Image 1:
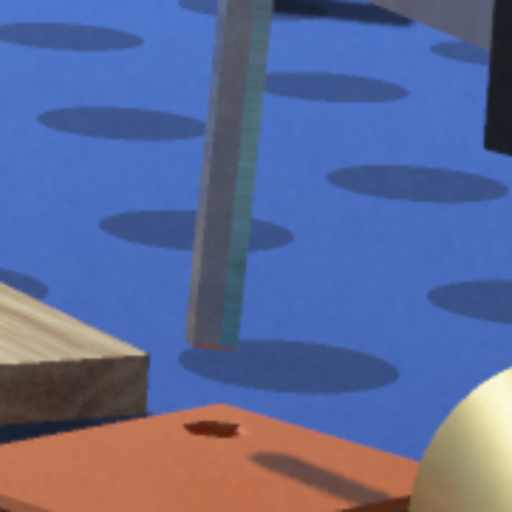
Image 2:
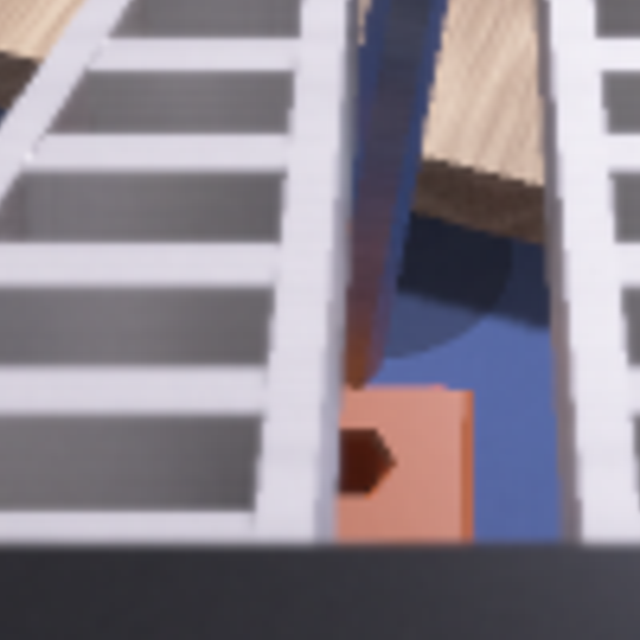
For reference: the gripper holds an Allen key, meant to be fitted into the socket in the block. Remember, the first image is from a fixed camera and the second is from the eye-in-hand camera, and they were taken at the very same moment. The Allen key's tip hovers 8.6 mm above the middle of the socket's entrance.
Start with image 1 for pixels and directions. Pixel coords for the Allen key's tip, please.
(210, 346)
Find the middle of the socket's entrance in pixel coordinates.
(215, 429)
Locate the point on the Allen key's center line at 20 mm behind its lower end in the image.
(230, 150)
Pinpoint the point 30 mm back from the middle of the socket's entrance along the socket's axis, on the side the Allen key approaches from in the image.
(235, 139)
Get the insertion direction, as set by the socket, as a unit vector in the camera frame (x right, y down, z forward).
[-0.07, 0.97, 0.23]
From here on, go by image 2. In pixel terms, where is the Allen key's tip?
(343, 366)
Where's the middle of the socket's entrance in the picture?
(349, 461)
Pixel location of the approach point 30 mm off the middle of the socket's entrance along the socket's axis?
(358, 146)
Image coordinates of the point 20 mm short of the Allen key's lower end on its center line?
(382, 144)
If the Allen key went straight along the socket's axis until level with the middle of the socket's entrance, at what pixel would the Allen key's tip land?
(341, 452)
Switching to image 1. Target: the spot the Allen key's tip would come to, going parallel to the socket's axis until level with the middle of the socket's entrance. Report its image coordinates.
(205, 428)
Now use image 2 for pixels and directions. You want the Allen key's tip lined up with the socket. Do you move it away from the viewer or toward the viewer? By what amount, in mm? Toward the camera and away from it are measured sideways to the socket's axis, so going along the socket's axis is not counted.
1 mm toward
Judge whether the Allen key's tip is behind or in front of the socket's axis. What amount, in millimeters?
1 mm behind
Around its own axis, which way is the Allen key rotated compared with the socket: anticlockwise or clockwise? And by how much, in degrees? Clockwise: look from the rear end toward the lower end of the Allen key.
0.9° anticlockwise
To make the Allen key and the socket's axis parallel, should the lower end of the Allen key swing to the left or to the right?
Right
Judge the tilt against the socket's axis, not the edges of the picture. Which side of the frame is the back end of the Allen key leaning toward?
Right
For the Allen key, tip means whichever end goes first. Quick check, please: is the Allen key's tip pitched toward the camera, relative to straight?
Yes
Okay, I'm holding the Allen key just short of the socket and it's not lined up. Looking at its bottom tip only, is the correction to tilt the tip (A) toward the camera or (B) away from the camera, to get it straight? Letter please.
B
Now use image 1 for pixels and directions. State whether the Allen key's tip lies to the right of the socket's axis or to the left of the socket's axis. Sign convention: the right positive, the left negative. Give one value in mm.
-1
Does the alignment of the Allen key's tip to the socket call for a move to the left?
No
